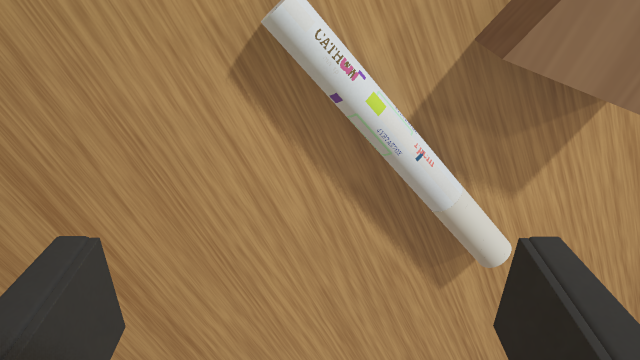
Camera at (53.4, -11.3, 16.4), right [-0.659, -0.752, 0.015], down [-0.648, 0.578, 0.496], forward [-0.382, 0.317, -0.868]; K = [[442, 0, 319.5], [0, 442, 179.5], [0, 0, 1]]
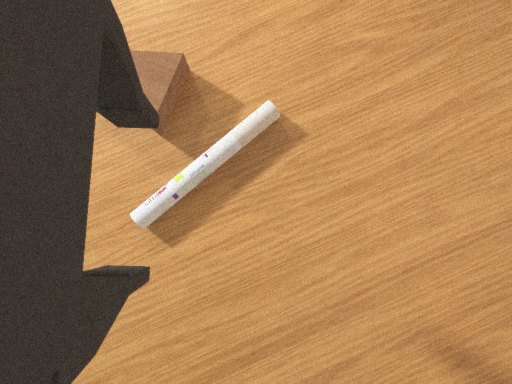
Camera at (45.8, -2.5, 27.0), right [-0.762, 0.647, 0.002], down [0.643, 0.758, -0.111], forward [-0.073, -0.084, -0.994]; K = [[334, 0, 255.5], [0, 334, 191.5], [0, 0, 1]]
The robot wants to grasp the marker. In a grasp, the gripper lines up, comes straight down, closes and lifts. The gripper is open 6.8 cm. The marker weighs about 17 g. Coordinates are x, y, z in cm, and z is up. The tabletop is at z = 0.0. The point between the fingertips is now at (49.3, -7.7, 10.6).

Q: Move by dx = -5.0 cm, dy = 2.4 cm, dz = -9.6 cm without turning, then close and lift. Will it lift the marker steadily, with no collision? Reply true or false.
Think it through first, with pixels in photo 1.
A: Open fingertips: (266, 219) and (426, 219)
Their height above the table: 1.0 cm
Way in: a finger hits the marker at (451, 208).
Answer: false

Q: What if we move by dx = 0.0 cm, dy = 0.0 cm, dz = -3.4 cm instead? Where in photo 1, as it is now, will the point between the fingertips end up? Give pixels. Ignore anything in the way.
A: (311, 185)

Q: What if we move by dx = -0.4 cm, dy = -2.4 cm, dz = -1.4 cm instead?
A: (417, 179)

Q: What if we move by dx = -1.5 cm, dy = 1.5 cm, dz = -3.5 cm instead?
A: (306, 252)
